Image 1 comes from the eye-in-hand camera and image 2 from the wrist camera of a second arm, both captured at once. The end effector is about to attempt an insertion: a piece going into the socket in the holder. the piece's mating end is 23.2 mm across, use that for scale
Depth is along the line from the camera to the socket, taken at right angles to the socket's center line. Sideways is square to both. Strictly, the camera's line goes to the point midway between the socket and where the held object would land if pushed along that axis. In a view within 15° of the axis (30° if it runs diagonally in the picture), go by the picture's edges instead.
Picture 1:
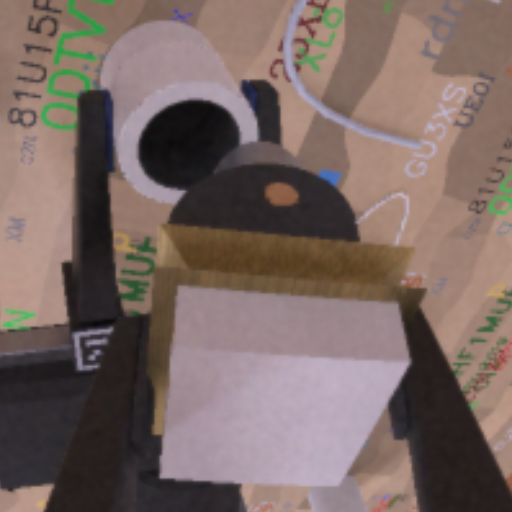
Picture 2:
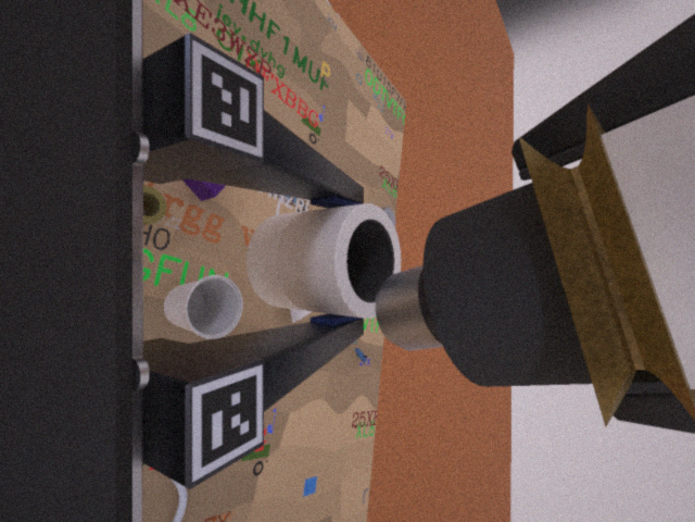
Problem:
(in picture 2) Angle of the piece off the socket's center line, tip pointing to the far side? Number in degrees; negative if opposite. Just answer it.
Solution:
6.4

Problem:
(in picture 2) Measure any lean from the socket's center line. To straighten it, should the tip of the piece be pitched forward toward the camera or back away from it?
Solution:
The tip should be pitched forward toward the camera.

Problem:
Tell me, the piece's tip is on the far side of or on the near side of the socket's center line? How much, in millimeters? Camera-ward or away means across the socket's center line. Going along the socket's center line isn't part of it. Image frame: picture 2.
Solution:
Near side, 1.4 mm

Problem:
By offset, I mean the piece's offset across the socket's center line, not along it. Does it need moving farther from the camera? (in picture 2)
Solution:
Yes.
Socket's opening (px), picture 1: (189, 146)
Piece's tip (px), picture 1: (258, 171)
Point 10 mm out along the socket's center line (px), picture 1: (198, 166)
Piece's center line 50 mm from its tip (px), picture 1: (265, 324)
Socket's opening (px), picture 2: (372, 261)
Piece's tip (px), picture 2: (396, 312)
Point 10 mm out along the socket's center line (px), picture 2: (399, 261)
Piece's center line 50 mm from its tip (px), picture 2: (582, 273)
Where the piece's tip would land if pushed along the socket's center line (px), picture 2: (367, 309)
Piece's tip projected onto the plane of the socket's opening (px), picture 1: (246, 150)

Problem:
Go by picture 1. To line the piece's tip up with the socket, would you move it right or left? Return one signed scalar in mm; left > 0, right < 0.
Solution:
13.1
